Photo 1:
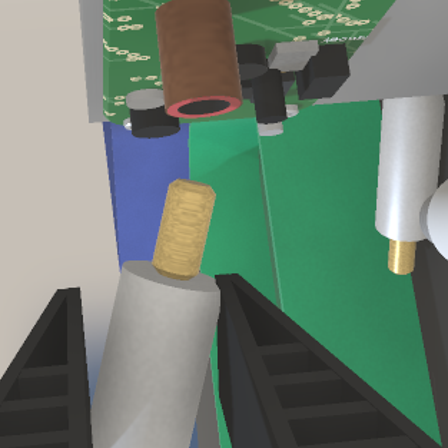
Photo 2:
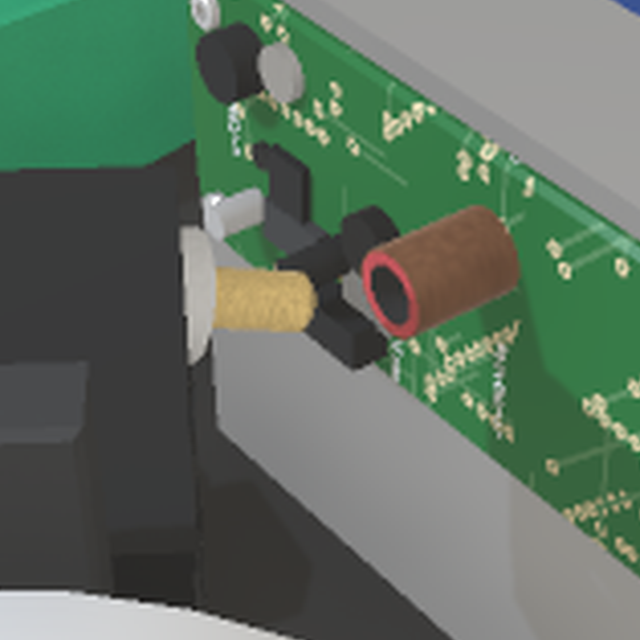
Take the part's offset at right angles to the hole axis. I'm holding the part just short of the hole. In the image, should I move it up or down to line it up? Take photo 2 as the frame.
down

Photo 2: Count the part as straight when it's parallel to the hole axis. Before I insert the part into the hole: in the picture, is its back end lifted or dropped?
Lifted

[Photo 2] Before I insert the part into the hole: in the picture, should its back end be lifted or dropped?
Dropped

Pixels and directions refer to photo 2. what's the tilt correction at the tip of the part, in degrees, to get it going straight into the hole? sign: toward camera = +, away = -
-3°
